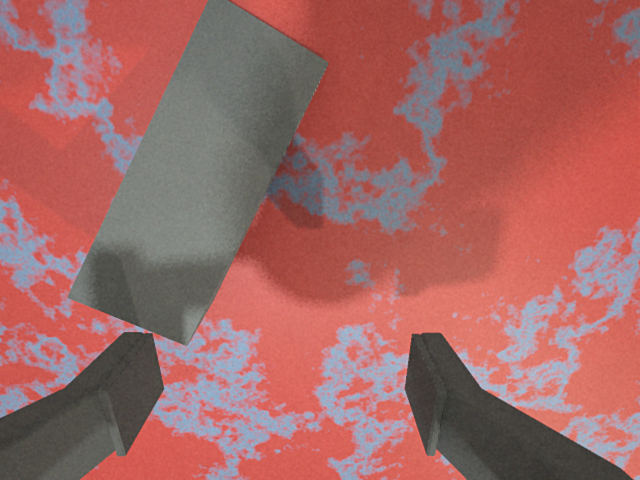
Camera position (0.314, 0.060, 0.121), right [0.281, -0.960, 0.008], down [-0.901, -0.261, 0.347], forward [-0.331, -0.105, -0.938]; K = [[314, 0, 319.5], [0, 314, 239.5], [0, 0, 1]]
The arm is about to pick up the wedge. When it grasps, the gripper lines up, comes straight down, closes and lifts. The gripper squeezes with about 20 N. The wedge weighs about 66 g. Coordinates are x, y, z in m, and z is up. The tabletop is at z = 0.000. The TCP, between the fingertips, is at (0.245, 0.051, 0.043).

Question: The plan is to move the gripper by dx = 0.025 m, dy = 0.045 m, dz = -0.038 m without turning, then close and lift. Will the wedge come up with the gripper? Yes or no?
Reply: Yes

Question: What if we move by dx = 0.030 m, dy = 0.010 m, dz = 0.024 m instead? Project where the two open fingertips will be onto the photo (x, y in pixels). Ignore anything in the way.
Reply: (72, 320) and (448, 321)

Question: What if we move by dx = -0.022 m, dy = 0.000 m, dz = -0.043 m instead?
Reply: (197, 332) and (365, 332)
